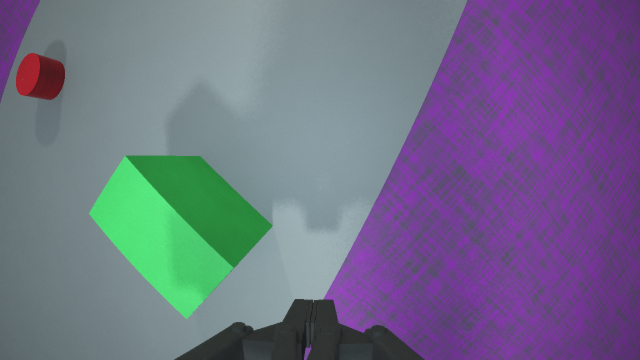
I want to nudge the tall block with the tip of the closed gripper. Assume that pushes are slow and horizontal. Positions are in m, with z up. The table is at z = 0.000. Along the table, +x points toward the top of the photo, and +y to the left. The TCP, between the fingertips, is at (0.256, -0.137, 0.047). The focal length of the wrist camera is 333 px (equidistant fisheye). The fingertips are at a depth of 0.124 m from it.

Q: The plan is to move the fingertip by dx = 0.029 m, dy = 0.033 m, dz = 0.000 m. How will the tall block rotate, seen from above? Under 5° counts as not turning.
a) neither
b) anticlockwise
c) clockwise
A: b
